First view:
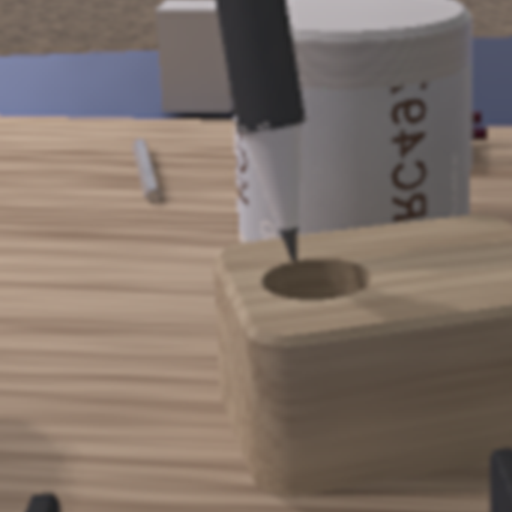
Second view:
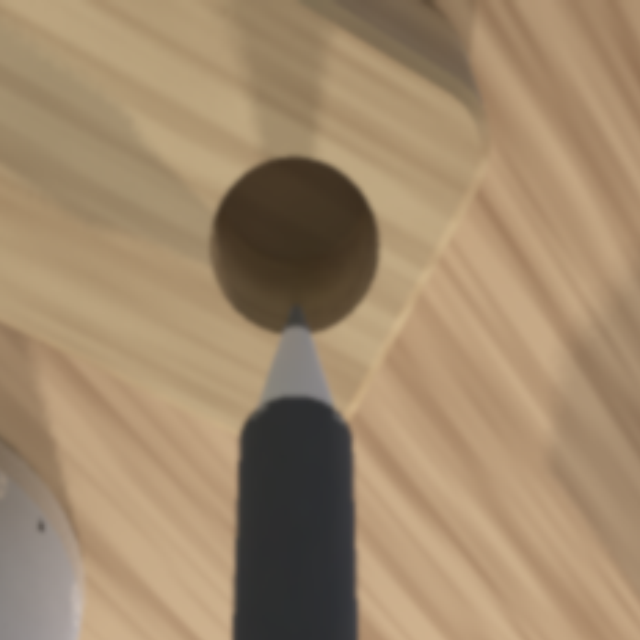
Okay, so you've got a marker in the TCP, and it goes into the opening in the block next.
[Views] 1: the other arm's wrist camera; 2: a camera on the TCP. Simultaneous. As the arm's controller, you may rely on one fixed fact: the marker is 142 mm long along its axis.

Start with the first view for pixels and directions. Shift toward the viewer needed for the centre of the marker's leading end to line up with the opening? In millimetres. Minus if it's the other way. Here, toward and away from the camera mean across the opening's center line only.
4.8
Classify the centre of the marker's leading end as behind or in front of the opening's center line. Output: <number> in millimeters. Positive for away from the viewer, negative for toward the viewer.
4.8
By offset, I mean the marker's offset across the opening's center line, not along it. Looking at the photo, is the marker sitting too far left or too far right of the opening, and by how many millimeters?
Too far left, 4.2 mm
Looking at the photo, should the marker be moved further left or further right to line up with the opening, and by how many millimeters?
Further right, 4.2 mm
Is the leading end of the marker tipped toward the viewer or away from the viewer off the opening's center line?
Toward
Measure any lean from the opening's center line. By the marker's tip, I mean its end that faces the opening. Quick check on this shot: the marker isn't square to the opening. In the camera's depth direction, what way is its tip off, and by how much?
Toward the camera, 9.5°
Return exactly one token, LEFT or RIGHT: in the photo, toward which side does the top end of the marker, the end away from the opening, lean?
LEFT
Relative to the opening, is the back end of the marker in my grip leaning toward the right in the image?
No
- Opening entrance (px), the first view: (316, 278)
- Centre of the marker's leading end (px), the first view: (294, 260)
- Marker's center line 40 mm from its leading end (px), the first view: (260, 56)
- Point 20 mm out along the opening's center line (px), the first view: (313, 179)
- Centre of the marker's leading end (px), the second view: (296, 309)
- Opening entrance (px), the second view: (294, 249)
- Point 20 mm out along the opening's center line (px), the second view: (295, 314)
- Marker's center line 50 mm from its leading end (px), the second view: (295, 587)
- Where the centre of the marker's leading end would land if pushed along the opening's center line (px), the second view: (296, 302)
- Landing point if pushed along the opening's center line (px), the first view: (294, 270)
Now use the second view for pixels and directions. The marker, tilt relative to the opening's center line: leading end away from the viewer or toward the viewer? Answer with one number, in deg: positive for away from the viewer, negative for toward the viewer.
-11.9
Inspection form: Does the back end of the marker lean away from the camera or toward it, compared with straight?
The back end leans 11.9° away from the camera.
